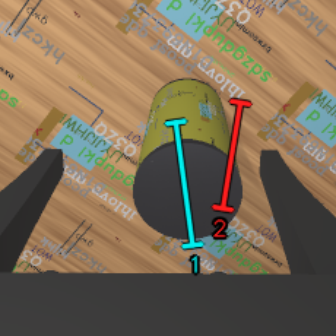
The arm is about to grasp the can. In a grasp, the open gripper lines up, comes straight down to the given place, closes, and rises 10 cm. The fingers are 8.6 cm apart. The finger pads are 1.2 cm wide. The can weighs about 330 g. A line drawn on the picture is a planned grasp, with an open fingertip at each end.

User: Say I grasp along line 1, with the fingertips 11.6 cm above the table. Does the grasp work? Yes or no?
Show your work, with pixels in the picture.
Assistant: Open fingertips: (175, 122) and (192, 245)
Way in: clear.
The fingers overlap it by 0.6 cm from their tips.
Width at the pads: 6.5 cm
Once gripped, the pads press on it head-on.
Weight: about 330 g
Center of mass: (187, 144), 0.2 cm horizontally from the middle of where it's gripped
The pads can hold that.
Answer: Yes
